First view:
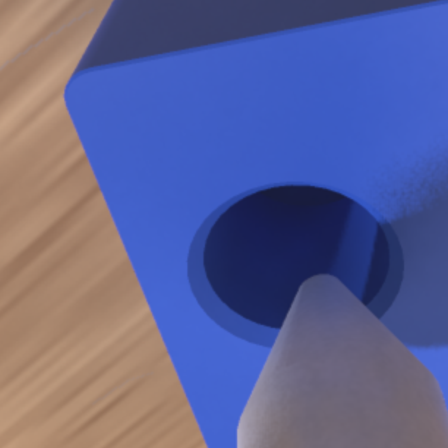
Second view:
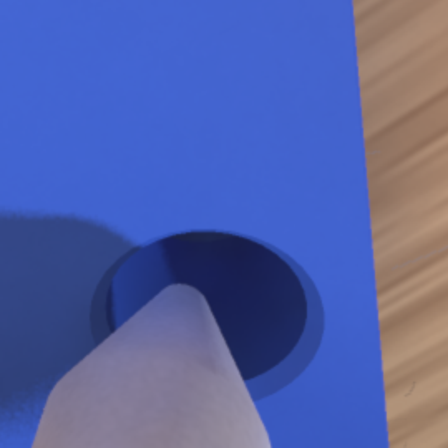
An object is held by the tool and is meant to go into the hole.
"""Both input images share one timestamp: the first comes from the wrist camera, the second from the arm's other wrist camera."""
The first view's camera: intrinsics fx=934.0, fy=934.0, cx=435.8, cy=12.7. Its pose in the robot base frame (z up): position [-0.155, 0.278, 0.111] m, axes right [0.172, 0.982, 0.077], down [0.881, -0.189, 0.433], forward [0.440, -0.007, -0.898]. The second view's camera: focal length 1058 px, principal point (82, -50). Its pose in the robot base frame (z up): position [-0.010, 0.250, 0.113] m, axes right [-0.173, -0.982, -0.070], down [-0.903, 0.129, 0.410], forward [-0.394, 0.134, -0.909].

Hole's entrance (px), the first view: (296, 270)
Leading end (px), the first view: (320, 291)
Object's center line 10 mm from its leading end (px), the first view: (332, 361)
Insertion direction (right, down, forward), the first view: [-0.08, -0.43, 0.90]
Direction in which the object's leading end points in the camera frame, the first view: [-0.23, -0.45, 0.86]
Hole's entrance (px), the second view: (206, 322)
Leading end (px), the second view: (182, 304)
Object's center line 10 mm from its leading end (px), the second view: (167, 378)
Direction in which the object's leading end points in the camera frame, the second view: [0.22, -0.37, 0.90]
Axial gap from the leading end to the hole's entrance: 1 mm
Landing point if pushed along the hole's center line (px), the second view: (182, 300)
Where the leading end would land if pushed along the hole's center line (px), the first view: (320, 288)
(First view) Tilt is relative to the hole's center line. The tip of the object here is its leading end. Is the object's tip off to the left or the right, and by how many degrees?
The left, 8.8°
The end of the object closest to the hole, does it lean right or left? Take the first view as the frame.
It leans left.
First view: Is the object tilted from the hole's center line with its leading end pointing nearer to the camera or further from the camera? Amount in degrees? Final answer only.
0.9 deg nearer
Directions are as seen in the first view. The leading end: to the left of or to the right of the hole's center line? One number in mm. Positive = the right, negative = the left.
3
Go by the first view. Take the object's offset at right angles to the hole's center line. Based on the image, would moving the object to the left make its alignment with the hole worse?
No
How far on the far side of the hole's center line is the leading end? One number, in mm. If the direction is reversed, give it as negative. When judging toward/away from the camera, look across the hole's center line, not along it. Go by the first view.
2
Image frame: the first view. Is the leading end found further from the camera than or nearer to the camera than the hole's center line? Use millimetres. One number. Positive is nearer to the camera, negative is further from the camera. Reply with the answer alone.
-2
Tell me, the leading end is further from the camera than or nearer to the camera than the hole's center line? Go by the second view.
Nearer
